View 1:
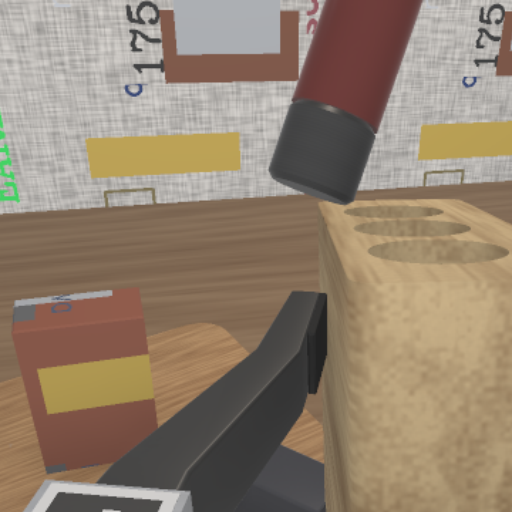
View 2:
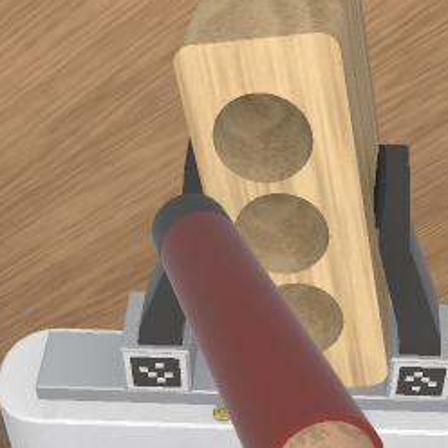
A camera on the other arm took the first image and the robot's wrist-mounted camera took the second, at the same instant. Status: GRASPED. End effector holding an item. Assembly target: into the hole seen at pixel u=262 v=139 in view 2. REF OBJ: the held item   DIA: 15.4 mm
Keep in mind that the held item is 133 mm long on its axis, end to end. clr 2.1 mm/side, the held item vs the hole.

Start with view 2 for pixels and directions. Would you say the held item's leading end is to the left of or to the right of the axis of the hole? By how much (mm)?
8.8 mm left

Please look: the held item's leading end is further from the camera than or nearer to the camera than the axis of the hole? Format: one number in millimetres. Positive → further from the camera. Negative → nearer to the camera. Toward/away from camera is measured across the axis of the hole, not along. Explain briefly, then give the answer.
View 2: leading end at (190, 229), hole at (262, 139)
View 1: leading end at (309, 191), hole at (393, 211)
Let g be the gap along the axis, d the offset away from view 2's camera, and s the offset to the right in view 2
s ≈ -8.8 mm
In view 2 it looks 20.7 mm out along the axis: 0.46 g + 0.89 d + 0.04 s = 20.7
In view 1 it looks 3.4 mm out along the axis: 0.99 g - 0.12 d - 0.03 s = 3.4
Solving: g = 5.7 mm, d = 20.7 mm
Answer: 20.7

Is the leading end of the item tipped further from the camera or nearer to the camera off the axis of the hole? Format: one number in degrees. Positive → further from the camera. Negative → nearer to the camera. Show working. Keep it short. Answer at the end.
Leading end at (190, 229)
50 mm back along its center line: (243, 324)
If it were straight, that would be at (139, 392)
The difference has a component of 74.7 px nearer to the camera
At about 4.95 px/mm, that's 74.7 / 4.95 = 15.1 mm
Its back end leans asin(15.1 / 50) = 18° that way, so its leading end points further from the camera
Answer: 18

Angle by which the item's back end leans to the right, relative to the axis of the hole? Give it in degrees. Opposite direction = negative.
15
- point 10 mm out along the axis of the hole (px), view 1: (393, 158)
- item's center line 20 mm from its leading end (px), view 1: (348, 77)
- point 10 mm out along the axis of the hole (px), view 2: (257, 163)
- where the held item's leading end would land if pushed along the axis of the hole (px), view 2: (194, 214)
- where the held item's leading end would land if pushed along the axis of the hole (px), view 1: (310, 224)

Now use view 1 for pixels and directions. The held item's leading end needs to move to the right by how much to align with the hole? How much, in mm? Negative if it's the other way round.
15.2
